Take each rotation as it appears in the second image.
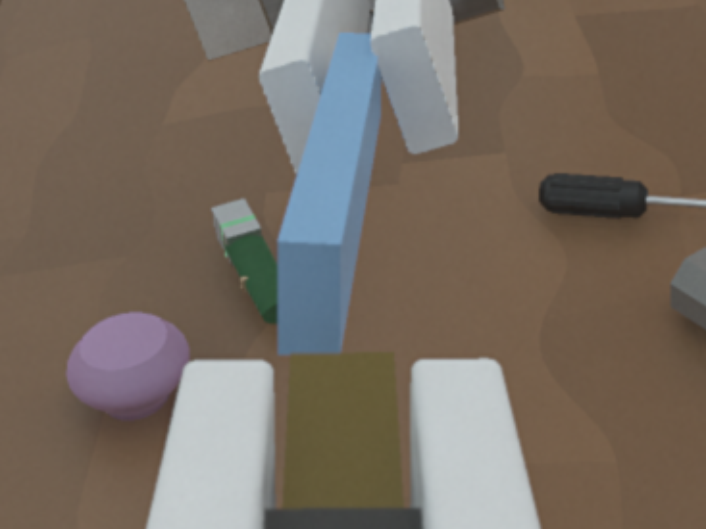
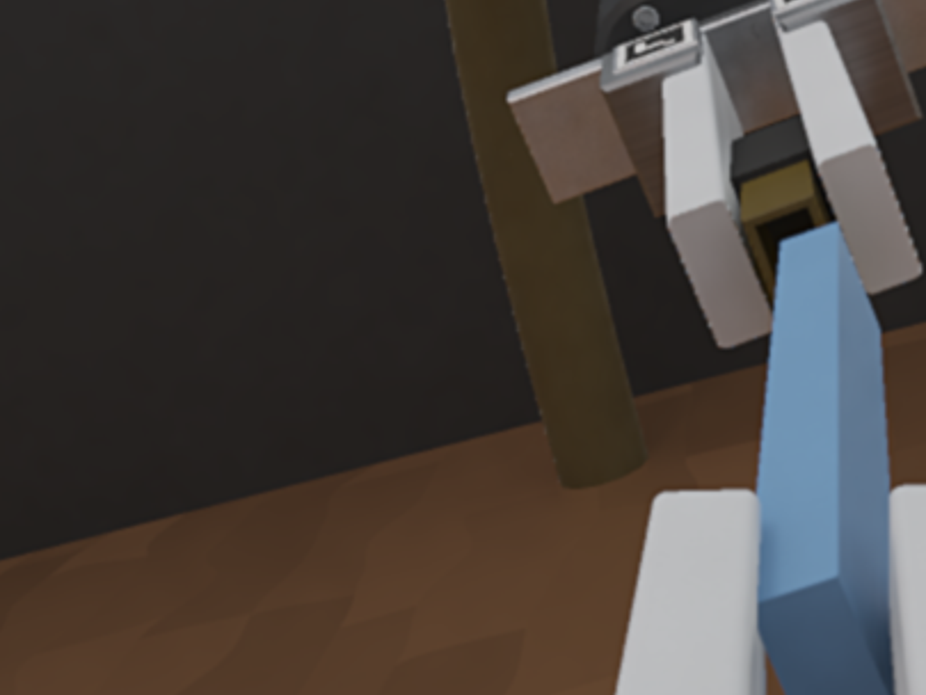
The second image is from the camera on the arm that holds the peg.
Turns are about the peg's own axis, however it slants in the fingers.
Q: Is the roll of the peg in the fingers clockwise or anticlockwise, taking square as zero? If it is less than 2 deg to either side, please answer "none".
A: anticlockwise
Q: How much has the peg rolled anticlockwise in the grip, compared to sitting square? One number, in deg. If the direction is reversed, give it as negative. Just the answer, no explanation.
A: 20
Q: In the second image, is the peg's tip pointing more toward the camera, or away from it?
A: away
